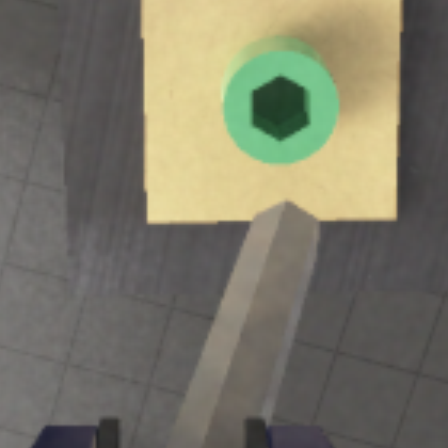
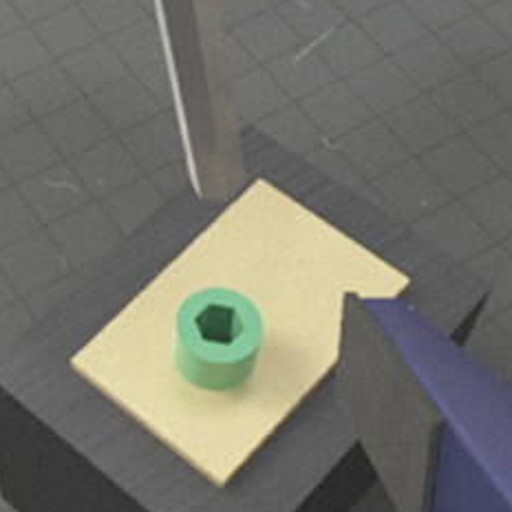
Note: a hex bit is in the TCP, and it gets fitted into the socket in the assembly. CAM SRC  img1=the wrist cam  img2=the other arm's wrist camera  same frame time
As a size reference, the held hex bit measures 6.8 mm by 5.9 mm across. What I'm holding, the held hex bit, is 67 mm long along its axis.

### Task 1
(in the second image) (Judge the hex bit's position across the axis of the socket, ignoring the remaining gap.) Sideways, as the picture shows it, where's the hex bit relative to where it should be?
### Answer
Too far left
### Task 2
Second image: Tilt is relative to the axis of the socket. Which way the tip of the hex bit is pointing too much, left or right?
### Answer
It points too much to the right.
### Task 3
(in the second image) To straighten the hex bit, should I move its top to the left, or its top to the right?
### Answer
Top to the right
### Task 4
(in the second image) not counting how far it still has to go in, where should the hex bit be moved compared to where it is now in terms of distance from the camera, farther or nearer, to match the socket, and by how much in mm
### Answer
farther, 2.2 mm
